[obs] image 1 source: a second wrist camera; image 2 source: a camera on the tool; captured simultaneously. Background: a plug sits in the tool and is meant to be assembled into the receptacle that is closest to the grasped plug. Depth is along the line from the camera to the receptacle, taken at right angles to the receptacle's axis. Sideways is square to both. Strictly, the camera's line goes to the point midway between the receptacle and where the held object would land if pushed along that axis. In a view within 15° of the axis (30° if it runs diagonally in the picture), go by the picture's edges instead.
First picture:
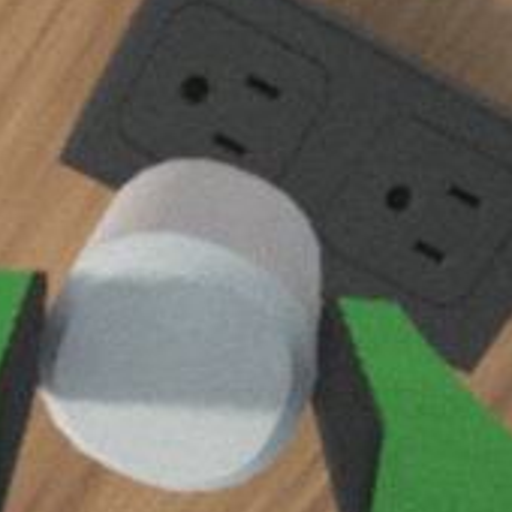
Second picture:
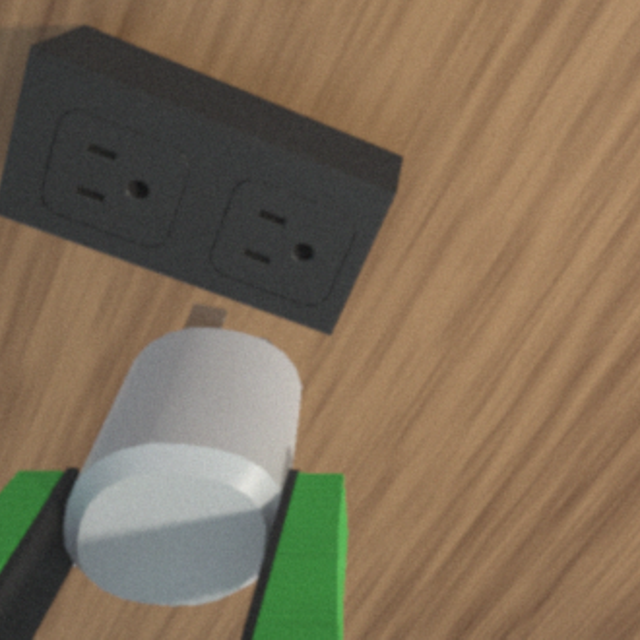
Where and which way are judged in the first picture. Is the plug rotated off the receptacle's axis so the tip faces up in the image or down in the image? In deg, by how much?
0°
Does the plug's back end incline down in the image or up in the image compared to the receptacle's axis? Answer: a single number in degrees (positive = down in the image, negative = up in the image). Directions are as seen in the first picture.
0
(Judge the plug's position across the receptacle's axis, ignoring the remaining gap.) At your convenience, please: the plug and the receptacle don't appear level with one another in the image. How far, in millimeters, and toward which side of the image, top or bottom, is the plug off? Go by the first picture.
Toward the bottom, 5.8 mm
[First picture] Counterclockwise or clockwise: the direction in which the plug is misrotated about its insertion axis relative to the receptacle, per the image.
counterclockwise
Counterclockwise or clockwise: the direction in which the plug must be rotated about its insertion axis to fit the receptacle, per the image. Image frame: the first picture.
clockwise
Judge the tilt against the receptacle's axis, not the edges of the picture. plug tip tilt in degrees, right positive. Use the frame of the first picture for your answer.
7
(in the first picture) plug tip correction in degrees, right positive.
-7
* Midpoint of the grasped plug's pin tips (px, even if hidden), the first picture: (216, 225)
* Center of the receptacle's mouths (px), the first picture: (223, 104)
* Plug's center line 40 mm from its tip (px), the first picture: (179, 348)
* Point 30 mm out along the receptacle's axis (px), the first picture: (229, 148)
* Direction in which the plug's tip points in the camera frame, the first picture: [0.13, -0.27, 0.95]
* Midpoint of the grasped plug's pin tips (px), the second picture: (230, 340)
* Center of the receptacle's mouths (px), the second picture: (282, 245)
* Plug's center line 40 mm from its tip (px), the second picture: (184, 503)
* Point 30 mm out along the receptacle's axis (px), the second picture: (251, 308)
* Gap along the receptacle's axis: 50.2 mm
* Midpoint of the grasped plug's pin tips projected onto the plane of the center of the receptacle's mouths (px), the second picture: (287, 225)
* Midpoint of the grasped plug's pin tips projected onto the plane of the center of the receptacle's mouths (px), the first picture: (210, 134)
